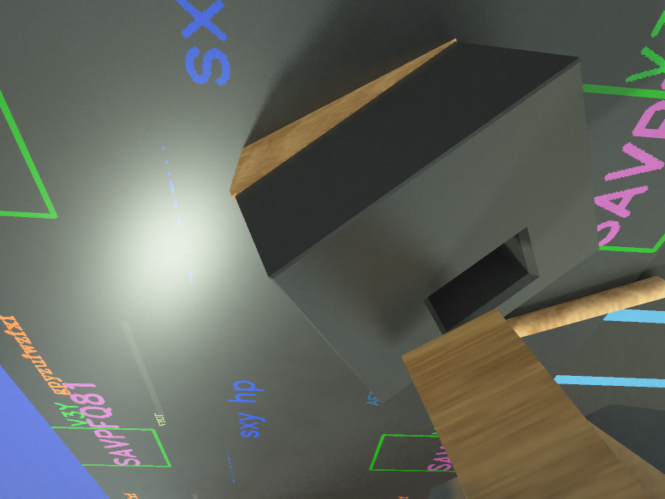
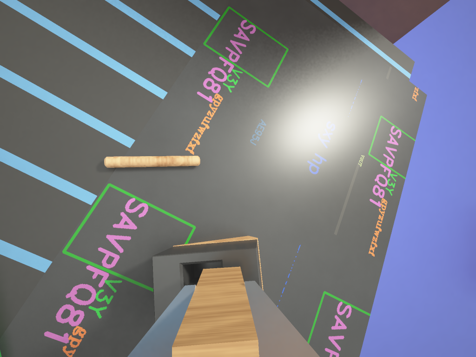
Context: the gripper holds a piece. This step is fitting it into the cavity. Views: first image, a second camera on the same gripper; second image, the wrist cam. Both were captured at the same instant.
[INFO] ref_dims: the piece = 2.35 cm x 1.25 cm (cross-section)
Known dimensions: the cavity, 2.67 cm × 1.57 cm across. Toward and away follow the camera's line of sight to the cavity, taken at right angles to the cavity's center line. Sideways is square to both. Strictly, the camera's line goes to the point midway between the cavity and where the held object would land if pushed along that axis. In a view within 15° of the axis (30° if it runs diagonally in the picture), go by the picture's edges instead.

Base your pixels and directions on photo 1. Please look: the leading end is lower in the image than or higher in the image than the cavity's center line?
Lower
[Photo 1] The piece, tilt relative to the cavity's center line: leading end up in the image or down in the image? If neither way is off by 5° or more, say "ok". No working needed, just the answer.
Up
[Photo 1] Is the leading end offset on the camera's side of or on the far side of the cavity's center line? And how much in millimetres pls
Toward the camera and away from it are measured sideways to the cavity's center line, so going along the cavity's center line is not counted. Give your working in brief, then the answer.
Photo 1: leading end at (454, 347), cavity at (484, 287)
Photo 2: leading end at (222, 278), cavity at (201, 275)
Let g be the gap along the axis, d the offset away from photo 1's camera, and s the offset downward in photo 1
s ≈ 15.1 mm
In photo 1 it looks 4.3 mm out along the axis: 0.81 g + 0.59 d - 0.05 s = 4.3
In photo 2 it looks 10.6 mm across the axis (right is positive): -0.86 d + 0.51 s = 10.6
Solving: g = 8.7 mm, d = -3.4 mm
Answer: 3.4 mm to the camera's side
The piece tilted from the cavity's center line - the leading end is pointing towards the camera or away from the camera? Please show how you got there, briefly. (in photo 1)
If it were straight, the piece would be seen about 57° from end-on
It's seen about 56° from end-on
Its rear end leans 57 - 56 = 1° towards the camera, so its leading end points away from the camera
Answer: Away
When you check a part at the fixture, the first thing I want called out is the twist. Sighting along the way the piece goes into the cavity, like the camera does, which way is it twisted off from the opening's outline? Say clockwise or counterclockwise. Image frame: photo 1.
clockwise
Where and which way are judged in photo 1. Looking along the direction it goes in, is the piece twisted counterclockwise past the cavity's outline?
No.
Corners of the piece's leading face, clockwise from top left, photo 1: (400, 355), (495, 307), (505, 339), (417, 383)
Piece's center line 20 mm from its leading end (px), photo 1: (502, 424)
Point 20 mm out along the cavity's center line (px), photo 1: (546, 340)
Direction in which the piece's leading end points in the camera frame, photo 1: [-0.23, -0.56, 0.80]
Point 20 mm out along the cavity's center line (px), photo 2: (193, 285)
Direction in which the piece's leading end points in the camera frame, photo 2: [-0.05, 0.14, 0.99]
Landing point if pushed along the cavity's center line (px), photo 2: (224, 274)
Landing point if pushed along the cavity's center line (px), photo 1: (434, 323)
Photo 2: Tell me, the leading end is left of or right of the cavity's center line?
Right
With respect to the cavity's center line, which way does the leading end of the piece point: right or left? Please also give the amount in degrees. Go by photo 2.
8° left
